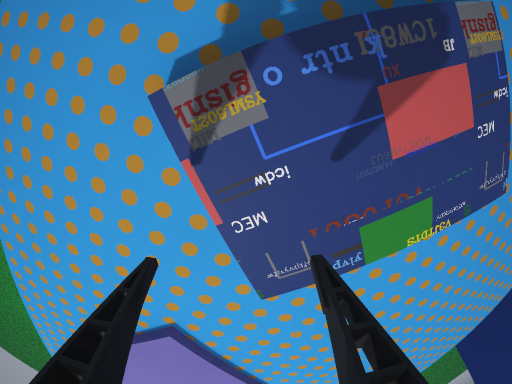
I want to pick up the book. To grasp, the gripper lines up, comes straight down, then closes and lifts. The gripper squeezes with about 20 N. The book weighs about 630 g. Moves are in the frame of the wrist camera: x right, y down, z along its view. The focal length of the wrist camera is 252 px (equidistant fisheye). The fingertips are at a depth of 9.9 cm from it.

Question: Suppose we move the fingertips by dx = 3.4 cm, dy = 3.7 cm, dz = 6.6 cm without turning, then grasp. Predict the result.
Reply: It slips out as the fingers close.

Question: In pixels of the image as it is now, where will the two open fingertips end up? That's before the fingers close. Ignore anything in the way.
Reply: [244, 287] and [334, 282]

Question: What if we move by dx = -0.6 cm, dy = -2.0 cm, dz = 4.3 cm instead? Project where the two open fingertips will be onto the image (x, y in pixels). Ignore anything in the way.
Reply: [174, 208] and [285, 205]

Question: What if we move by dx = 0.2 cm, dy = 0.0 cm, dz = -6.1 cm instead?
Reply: [70, 329] and [383, 336]

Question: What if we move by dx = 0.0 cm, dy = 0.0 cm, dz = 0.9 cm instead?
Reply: [165, 256] and [305, 253]

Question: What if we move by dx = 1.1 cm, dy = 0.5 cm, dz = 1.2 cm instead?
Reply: [189, 266] and [327, 262]

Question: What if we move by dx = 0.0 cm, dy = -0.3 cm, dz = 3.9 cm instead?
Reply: [182, 238] and [295, 236]

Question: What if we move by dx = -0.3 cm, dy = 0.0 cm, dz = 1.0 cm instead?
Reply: [158, 255] and [297, 253]

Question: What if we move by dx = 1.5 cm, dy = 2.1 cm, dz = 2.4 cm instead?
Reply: [205, 289] and [326, 284]

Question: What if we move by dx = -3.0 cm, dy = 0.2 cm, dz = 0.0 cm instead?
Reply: [101, 259] and [236, 264]
